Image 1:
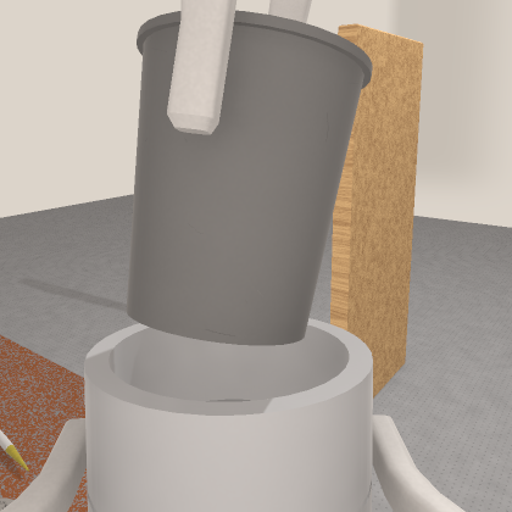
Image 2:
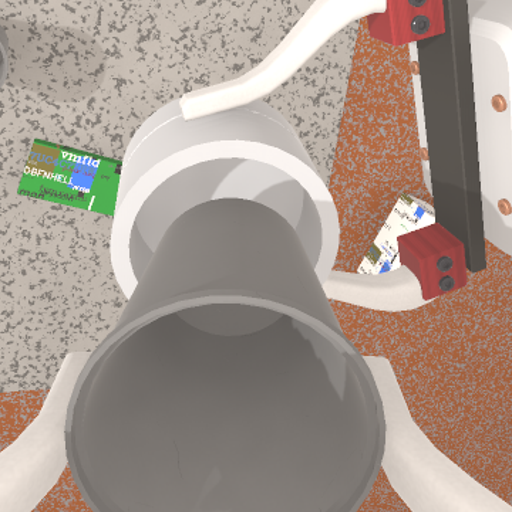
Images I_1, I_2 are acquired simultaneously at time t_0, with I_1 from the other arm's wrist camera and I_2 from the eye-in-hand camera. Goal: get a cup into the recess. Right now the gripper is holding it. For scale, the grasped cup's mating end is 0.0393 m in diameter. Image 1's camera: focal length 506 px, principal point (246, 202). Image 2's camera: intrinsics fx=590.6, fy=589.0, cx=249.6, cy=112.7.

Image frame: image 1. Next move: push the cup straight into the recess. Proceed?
No. Tilt the cup's tail end 8.8 degrees to the left and 4.8 degrees nearer to the camera, pivoting on its leading end. Then slide it straight in.
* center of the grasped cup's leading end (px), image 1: (216, 319)
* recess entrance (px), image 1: (229, 348)
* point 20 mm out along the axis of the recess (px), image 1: (229, 258)
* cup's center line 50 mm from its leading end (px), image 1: (249, 97)
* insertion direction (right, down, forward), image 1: [0.00, 1.00, 0.06]
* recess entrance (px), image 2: (227, 246)
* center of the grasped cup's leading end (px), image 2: (230, 269)
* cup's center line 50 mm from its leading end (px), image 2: (227, 403)
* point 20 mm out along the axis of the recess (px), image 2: (236, 292)
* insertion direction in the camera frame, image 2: [-0.13, -0.34, 0.93]
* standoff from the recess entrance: 6.4 mm
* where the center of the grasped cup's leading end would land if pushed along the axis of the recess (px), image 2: (228, 255)
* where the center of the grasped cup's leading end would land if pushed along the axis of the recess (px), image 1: (216, 348)
